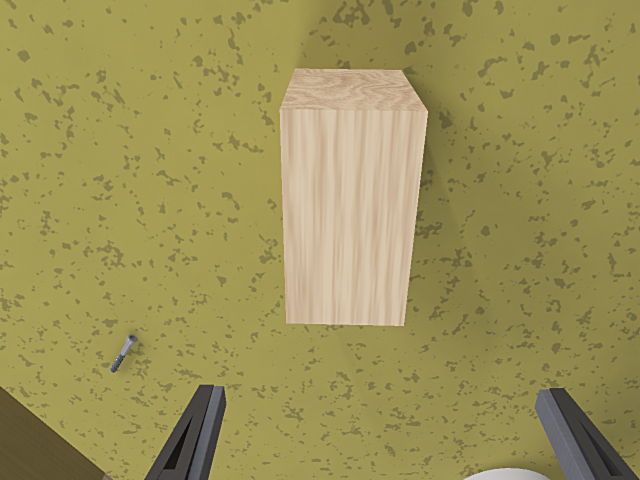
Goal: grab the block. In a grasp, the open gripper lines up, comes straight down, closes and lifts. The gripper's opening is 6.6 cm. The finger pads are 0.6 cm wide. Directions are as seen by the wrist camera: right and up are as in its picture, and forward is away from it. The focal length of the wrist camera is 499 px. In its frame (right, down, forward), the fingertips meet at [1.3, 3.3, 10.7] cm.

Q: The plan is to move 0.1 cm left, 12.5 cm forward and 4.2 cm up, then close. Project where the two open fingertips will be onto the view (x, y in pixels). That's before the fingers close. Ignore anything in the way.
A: [275, 221] and [417, 222]

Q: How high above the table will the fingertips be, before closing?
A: 3.2 cm

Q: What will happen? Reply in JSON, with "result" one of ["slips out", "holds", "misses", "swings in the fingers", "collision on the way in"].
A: {"result": "holds"}

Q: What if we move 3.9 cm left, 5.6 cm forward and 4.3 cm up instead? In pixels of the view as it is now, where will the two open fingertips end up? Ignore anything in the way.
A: [138, 208] and [340, 208]

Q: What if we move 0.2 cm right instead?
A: [235, 394] and [545, 397]

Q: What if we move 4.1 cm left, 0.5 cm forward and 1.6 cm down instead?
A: [49, 458] and [343, 462]

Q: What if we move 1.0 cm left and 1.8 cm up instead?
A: [179, 309] and [488, 311]

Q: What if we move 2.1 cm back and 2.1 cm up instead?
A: [203, 311] and [588, 313]
